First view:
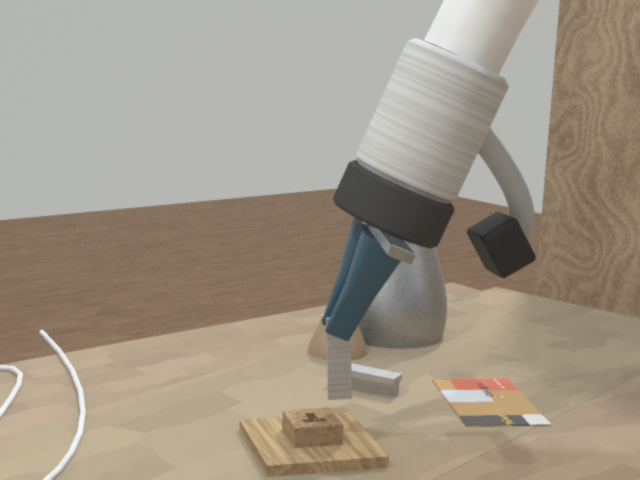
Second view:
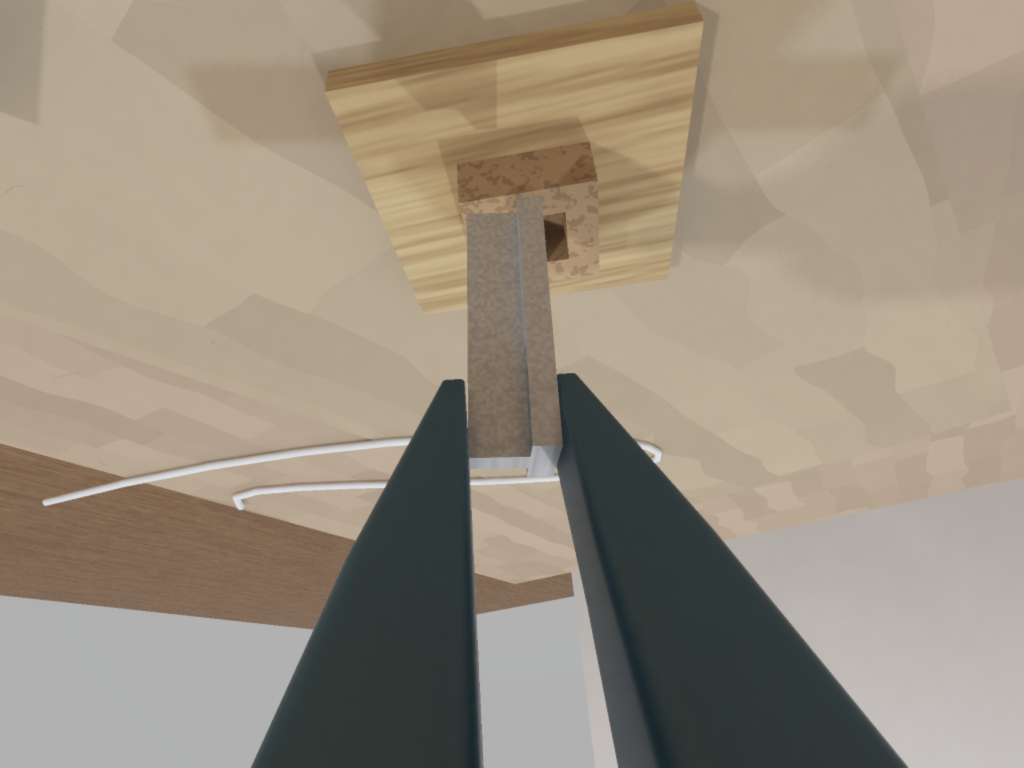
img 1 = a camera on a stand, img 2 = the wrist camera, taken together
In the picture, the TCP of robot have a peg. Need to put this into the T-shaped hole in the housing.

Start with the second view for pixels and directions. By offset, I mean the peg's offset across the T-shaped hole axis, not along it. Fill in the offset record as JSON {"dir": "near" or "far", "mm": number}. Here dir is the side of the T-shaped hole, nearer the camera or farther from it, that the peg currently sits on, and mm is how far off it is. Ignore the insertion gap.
{"dir": "near", "mm": 16.4}

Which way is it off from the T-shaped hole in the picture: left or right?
Left

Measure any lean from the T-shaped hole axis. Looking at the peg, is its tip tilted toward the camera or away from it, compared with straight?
toward

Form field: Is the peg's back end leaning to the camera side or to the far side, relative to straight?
The back end leans 3° to the far side.

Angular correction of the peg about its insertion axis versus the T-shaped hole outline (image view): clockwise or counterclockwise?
counterclockwise

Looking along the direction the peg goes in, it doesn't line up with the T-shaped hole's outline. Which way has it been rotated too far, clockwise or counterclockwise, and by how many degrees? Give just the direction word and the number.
clockwise 10

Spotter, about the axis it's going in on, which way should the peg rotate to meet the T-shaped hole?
Counterclockwise

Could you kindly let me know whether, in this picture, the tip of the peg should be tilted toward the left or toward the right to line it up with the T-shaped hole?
The tip should be tilted toward the left.

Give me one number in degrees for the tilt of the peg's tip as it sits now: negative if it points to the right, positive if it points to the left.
-2°

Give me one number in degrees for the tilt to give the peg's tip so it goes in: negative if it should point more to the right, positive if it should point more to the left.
+2°
